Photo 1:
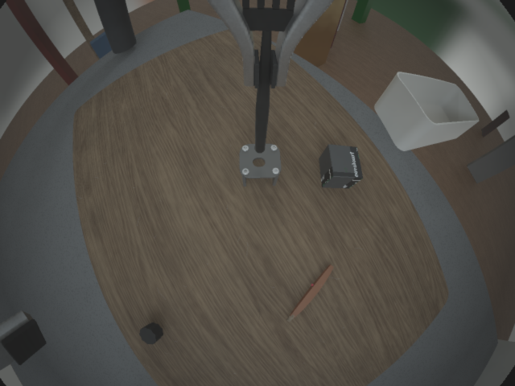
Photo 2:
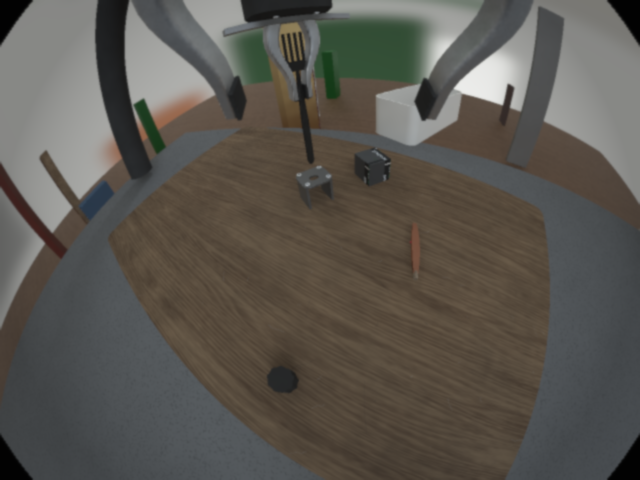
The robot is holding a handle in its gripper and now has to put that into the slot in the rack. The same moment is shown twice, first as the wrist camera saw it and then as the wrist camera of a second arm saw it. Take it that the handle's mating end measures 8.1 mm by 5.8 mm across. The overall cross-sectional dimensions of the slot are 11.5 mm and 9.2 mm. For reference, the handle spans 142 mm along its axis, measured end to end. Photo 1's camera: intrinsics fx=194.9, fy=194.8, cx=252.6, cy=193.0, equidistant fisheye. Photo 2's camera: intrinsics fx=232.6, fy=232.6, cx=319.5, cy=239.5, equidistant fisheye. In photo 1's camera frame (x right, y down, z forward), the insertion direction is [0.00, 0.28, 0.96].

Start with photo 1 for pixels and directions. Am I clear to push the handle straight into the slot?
Yes. It's lined up and straight, so guide it straight in.
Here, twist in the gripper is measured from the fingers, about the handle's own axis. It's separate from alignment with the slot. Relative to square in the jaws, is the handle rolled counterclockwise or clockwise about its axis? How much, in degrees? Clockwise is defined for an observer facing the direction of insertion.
Unclear from this view: somewhere between 18° clockwise and 11° counterclockwise. A closer look or another angle would help.
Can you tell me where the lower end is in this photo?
(259, 151)
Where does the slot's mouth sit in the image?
(259, 162)
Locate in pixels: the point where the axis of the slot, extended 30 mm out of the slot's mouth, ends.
(260, 145)
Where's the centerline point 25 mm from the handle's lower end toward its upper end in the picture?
(260, 134)
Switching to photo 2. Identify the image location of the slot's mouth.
(313, 177)
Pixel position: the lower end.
(311, 162)
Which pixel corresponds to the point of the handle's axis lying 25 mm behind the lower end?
(308, 143)
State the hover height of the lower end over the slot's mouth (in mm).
20.5
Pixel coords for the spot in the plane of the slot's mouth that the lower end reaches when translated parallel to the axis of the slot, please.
(313, 177)
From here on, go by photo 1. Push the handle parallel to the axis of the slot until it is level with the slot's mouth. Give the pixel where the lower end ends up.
(259, 162)
